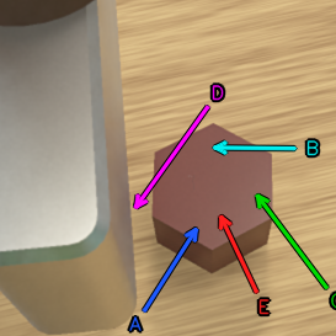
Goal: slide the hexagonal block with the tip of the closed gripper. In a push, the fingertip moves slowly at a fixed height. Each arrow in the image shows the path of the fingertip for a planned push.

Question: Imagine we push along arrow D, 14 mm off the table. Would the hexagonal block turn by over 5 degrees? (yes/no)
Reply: yes
